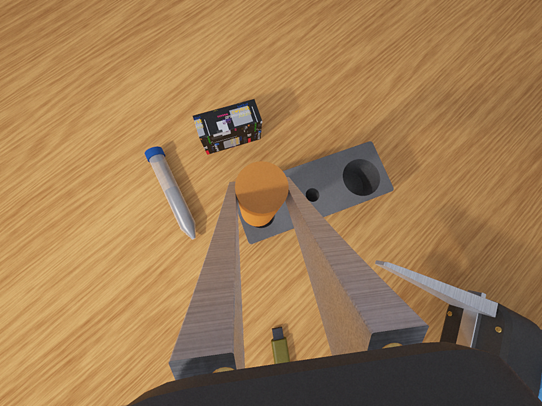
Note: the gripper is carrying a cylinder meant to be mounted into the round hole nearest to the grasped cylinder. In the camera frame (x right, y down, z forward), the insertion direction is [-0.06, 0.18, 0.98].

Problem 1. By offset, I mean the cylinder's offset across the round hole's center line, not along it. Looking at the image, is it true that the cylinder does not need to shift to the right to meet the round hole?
No
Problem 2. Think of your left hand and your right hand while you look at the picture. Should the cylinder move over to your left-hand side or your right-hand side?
It should move over to the right-hand side.
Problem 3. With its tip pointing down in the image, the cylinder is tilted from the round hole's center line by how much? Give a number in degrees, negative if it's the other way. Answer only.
0
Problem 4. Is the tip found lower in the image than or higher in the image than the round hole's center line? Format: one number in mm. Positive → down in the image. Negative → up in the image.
1
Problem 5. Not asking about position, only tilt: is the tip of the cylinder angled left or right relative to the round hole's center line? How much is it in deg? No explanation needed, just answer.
0°
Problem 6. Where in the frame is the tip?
(257, 209)
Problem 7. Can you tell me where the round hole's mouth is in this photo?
(260, 213)
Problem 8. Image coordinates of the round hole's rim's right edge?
(275, 213)
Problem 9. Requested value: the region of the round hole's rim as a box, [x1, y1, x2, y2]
[246, 199, 275, 228]
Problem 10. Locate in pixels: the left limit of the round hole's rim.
(246, 213)
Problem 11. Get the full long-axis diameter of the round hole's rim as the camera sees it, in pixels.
29
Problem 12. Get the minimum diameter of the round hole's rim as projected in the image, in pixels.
28
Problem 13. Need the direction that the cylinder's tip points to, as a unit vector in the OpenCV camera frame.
[-0.06, 0.18, 0.98]
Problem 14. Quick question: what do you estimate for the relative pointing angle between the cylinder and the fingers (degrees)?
40
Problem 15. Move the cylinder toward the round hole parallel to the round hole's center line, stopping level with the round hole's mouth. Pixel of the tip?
(256, 214)
